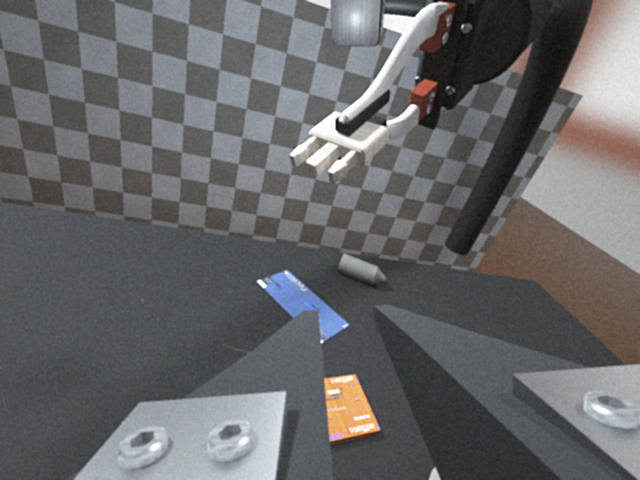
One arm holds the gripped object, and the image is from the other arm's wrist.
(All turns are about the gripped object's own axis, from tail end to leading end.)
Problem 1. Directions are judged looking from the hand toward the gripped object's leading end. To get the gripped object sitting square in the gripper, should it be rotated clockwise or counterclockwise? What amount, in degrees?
5° counterclockwise
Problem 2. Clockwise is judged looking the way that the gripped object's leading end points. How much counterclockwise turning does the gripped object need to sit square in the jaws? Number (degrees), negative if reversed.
5
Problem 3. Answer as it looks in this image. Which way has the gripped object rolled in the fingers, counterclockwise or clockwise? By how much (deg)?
5° counterclockwise
